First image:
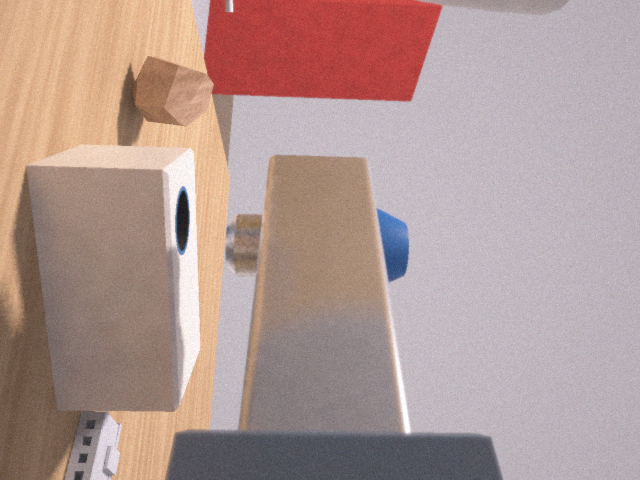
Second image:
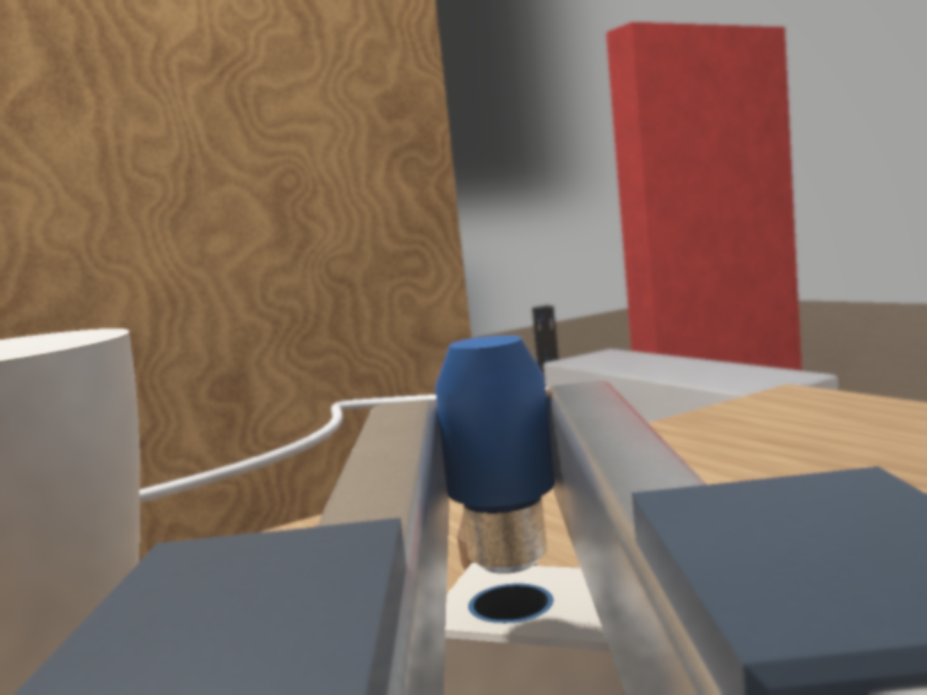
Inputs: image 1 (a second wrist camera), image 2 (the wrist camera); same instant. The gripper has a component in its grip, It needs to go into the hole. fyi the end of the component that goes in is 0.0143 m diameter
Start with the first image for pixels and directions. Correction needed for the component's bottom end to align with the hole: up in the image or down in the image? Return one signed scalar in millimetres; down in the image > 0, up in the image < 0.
-5

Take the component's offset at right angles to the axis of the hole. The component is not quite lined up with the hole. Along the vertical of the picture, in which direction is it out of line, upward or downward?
Downward

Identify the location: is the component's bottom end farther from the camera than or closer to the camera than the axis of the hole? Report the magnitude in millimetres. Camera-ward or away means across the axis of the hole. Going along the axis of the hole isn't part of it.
6 mm closer

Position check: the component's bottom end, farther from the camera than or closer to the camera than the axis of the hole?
Closer
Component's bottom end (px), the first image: (228, 244)
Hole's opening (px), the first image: (182, 220)
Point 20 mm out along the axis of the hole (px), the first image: (266, 223)
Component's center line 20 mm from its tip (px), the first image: (315, 246)
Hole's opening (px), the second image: (510, 602)
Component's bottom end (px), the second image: (508, 562)
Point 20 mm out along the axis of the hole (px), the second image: (500, 502)
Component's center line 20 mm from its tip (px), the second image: (497, 455)
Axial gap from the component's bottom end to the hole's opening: 12 mm
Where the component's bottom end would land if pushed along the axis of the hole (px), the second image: (515, 622)
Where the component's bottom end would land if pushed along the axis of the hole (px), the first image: (176, 243)
